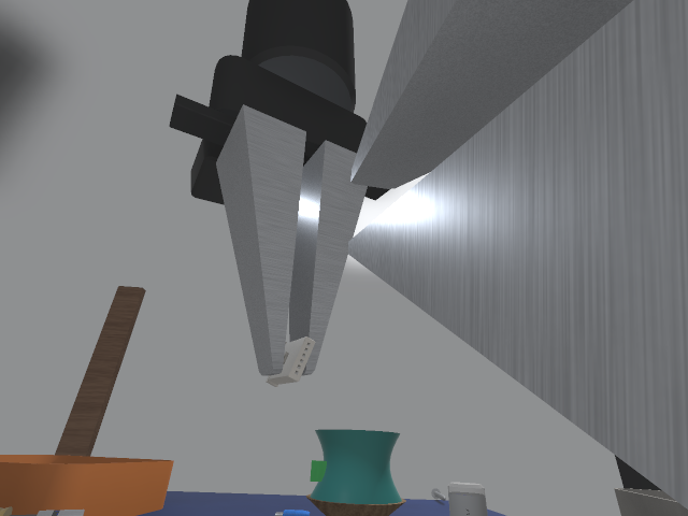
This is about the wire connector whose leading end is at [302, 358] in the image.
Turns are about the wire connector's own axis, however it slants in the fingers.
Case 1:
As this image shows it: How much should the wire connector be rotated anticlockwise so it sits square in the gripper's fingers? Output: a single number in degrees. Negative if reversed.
+24

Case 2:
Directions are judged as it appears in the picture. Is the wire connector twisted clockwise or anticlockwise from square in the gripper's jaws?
Clockwise

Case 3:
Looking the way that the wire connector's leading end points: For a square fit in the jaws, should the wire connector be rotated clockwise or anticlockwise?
Clockwise

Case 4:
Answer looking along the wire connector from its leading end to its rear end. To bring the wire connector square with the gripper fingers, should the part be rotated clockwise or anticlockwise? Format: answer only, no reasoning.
Anticlockwise
